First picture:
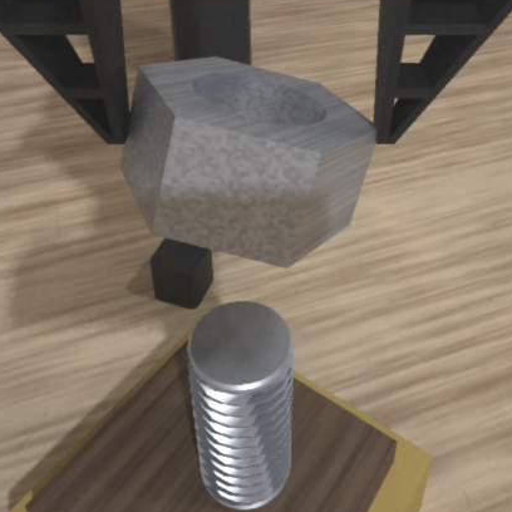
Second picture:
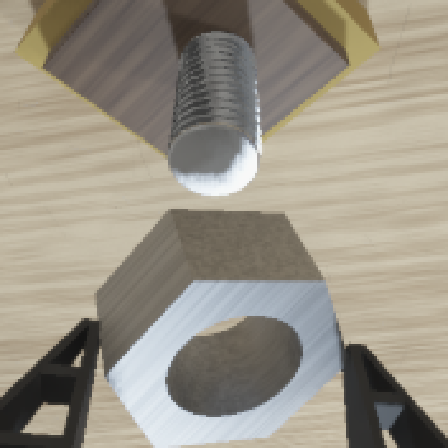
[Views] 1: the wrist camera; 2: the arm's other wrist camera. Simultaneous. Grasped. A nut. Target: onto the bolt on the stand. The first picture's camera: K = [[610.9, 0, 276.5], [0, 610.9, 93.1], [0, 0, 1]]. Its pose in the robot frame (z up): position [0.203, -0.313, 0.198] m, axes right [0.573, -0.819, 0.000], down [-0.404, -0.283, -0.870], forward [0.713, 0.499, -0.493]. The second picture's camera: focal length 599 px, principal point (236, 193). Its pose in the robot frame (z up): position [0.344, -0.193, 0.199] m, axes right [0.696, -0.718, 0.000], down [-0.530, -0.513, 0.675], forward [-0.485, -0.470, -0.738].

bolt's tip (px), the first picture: (240, 340)
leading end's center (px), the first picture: (234, 197)
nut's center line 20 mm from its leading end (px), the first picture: (259, 99)
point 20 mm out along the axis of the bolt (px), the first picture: (237, 274)
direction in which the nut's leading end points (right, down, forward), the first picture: [-0.24, 0.93, 0.29]
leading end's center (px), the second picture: (208, 291)
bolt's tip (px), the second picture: (213, 163)
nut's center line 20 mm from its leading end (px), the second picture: (235, 367)
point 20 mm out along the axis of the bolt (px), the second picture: (211, 220)
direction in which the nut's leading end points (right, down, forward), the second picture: [-0.27, -0.52, 0.81]
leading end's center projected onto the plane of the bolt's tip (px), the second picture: (214, 163)
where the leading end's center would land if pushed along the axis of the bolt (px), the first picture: (240, 340)
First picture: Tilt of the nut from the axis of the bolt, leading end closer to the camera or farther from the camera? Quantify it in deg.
closer, 11°
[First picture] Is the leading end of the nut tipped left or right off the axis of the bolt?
left
